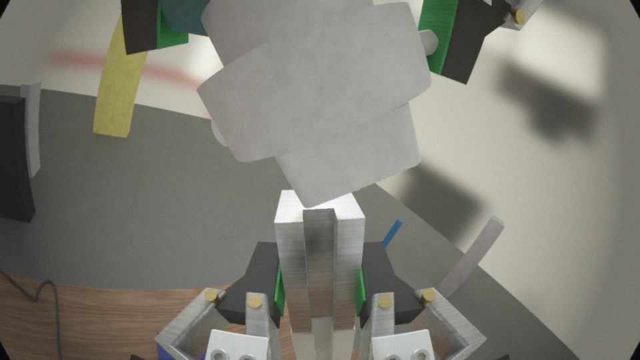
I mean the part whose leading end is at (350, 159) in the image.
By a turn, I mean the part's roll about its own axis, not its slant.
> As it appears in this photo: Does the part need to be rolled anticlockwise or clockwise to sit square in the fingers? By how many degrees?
anticlockwise, 2°
